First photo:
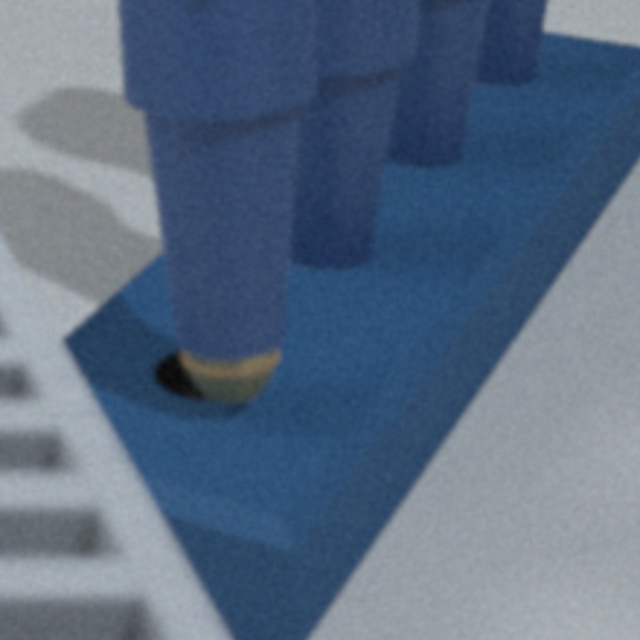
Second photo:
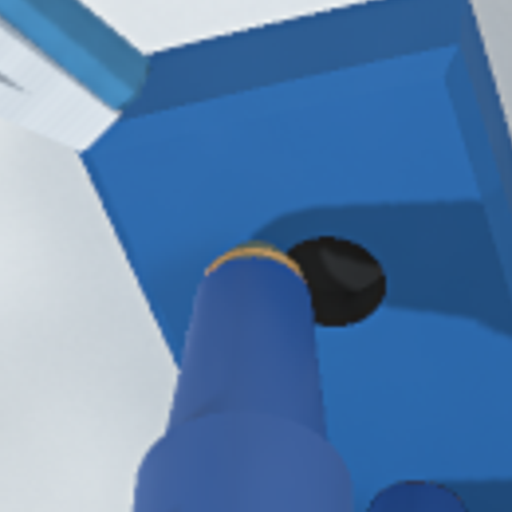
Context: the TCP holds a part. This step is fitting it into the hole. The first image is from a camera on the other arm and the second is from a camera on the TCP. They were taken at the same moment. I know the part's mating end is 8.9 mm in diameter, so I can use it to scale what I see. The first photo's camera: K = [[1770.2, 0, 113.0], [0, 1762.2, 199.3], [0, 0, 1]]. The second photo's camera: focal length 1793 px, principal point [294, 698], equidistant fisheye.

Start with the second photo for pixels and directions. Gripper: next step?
Tilt the part's rear end 5.5° to the left, pivoting on its tip. Shift the part 6.8 mm to the right and 2.1 mm further from the camera. Then push it straight in.

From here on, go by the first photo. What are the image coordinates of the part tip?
[232, 389]

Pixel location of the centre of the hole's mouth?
[205, 373]

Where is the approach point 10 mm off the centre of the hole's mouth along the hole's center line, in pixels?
[206, 281]

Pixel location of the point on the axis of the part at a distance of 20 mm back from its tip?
[223, 186]

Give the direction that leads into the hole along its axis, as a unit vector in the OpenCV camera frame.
[0.01, 0.90, 0.43]

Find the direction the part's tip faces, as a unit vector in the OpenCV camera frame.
[0.06, 0.93, 0.35]

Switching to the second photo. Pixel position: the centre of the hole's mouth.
[330, 282]

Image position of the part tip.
[255, 265]

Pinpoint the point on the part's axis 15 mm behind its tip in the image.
[249, 374]

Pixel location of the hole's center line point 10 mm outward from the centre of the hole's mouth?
[319, 350]

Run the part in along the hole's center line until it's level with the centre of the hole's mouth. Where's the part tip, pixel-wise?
[258, 250]

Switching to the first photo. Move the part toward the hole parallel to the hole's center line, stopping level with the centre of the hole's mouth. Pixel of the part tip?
[232, 410]
